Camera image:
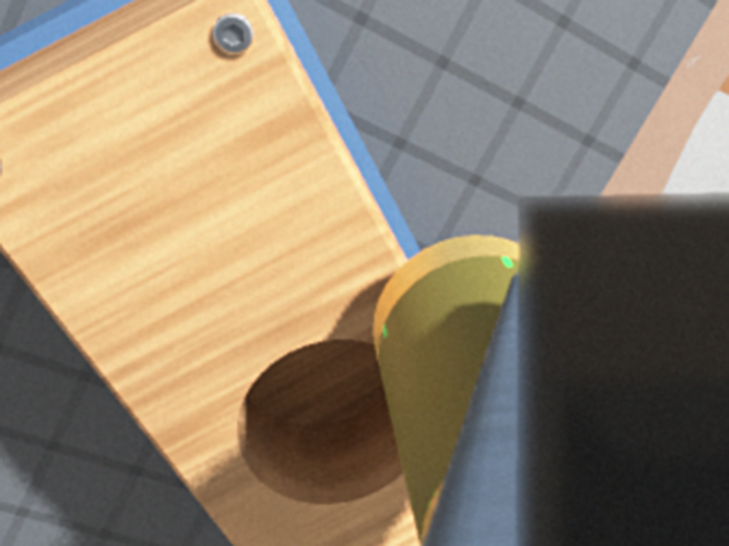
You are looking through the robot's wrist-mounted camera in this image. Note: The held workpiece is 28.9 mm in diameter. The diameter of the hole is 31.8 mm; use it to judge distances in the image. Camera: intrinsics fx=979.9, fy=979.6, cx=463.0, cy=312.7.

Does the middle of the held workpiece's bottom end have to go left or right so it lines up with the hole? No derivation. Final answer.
left
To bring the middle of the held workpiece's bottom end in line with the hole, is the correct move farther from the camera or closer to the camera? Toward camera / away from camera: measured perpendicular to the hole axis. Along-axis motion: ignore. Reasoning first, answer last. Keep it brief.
Leading end at (466, 317), hole at (335, 425)
Gap along the axis ≈ 8.7 mm
Pushed straight in, it lands at (453, 294)
Its miss has a component of 80.7 px closer to the camera
Scale that way ≈ 5.33 px/mm
Offset = 80.7 / 5.33 = 15.1 mm
=> farther
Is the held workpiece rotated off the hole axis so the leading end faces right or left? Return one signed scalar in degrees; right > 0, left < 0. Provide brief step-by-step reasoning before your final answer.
Leading end at (466, 317)
10 mm back along its center line: (480, 350)
If it were straight, that would be at (483, 347)
The difference has a component of 4.1 px left
At about 6.97 px/mm, that's 4.1 / 6.97 = 0.6 mm
Its rear end leans asin(0.6 / 10) = 3° that way, so its leading end points right
=> 3
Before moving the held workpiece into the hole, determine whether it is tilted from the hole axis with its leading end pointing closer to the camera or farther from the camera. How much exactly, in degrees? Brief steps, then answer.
Leading end at (466, 317)
10 mm back along its center line: (480, 350)
If it were straight, that would be at (483, 347)
The difference has a component of 1.2 px farther from the camera
At about 5.99 px/mm, that's 1.2 / 5.99 = 0.2 mm
Its rear end leans asin(0.2 / 10) = 1° that way, so its leading end points closer to the camera
=> 1° closer
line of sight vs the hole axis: 33°
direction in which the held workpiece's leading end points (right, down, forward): [-0.19, -0.46, 0.87]
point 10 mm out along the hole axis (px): (343, 458)
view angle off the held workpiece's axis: 30°
